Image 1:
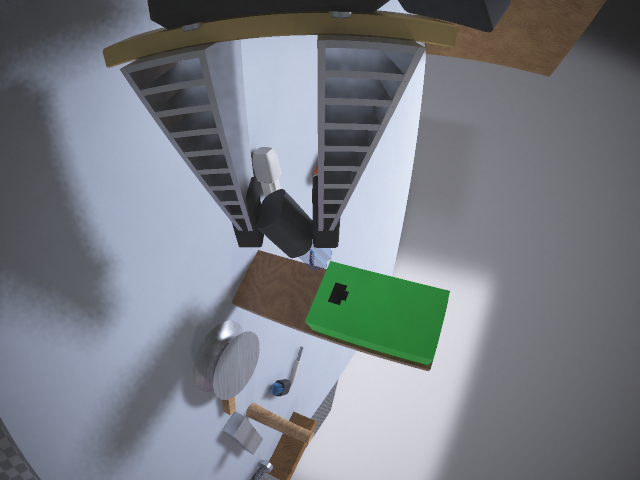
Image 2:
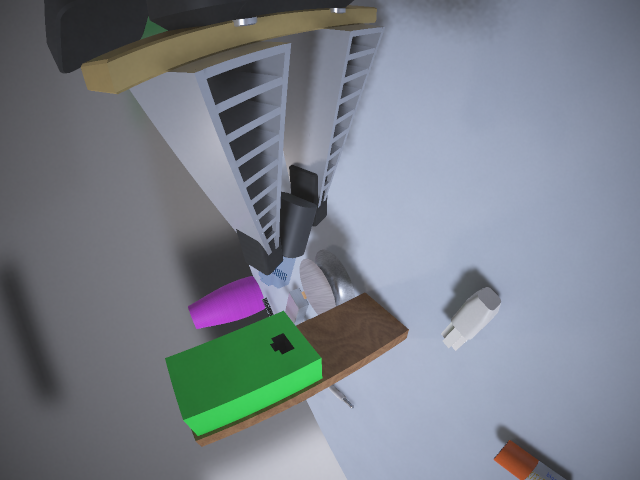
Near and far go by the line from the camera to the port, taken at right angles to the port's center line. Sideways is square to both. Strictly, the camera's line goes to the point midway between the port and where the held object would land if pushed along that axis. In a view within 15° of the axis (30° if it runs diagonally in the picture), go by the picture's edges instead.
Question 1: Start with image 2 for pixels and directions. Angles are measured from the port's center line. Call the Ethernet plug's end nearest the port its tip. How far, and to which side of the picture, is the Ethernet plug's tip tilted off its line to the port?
20° to the left
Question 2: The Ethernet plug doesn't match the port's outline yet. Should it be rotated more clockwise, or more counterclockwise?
It should be rotated more clockwise.
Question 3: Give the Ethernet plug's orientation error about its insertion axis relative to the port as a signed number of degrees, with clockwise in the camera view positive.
-22°
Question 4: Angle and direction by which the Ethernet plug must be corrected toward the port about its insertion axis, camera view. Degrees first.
22° clockwise
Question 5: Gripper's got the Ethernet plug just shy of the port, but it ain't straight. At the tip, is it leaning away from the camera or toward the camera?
Toward
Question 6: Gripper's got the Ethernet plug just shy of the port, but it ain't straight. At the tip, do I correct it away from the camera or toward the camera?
Away
